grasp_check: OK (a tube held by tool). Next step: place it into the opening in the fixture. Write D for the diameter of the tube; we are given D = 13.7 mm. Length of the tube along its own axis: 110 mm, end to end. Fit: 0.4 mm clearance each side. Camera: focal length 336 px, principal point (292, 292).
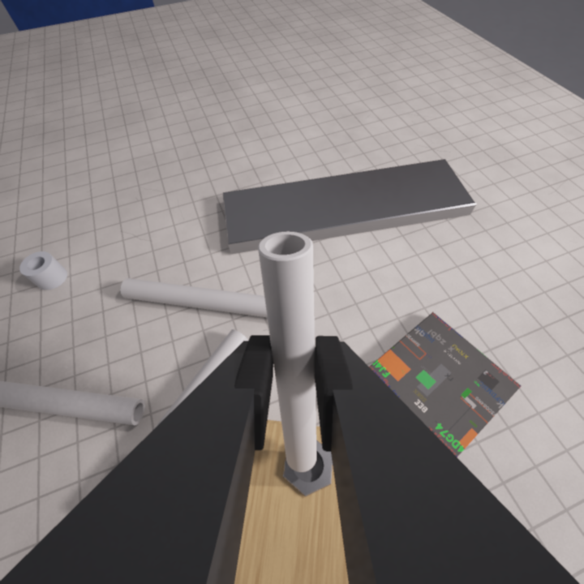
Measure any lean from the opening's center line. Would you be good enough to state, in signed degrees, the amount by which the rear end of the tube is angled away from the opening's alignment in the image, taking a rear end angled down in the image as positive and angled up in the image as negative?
-19°
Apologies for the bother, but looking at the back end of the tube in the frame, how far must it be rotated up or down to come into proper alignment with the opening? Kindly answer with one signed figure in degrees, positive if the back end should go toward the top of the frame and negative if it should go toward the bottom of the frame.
-19°
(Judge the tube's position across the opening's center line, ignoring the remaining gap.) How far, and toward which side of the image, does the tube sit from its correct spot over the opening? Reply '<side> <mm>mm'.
left 3.2mm
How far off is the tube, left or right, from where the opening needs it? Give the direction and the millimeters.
3.2 mm left
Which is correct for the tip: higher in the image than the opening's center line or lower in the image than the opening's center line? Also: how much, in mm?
2.5 mm higher
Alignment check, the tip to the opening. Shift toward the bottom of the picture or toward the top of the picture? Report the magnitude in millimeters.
2.5 mm down
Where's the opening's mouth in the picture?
(308, 464)
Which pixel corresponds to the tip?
(301, 456)
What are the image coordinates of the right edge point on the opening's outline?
(323, 464)
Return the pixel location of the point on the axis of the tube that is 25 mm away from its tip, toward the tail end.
(299, 426)
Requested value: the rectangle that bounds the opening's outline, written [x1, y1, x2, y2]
[292, 447, 323, 482]
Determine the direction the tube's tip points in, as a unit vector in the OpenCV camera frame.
[0.05, 0.78, 0.62]
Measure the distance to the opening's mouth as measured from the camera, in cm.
17.8 cm
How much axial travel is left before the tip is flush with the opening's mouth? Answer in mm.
Hard to tell from nearly end-on: about 0 to 14 mm. A look from the side would settle it.
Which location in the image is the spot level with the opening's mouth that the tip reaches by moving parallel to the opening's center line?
(301, 458)
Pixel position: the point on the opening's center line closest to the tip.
(308, 462)
